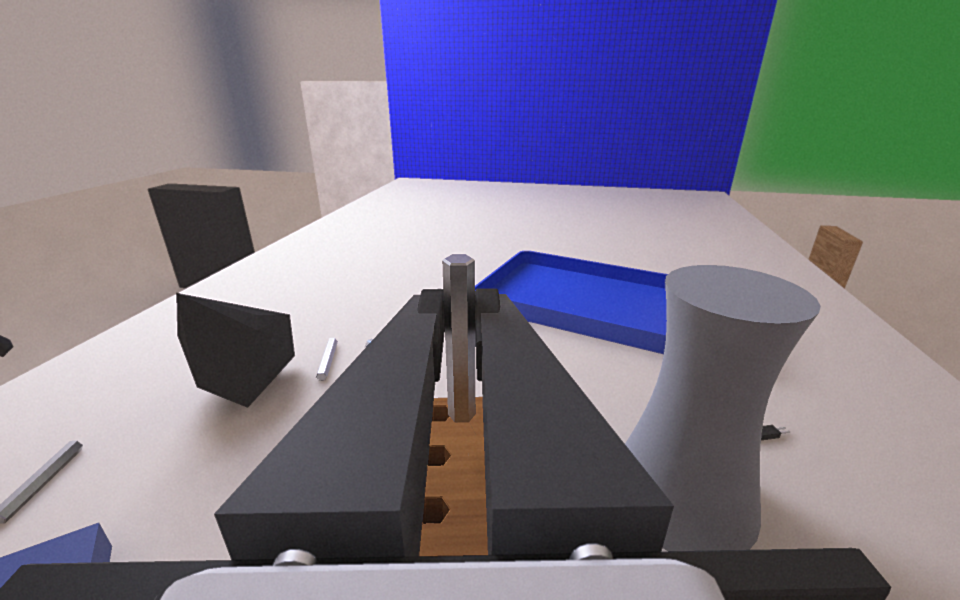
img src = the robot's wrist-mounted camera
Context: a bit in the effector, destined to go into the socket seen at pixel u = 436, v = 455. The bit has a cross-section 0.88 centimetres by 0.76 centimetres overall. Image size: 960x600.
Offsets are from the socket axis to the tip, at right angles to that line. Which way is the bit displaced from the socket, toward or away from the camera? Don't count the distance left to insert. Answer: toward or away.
away
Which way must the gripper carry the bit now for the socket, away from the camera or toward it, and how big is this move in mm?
Toward the camera, 5.3 mm.
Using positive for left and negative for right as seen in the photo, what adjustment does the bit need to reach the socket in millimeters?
+8.6 mm
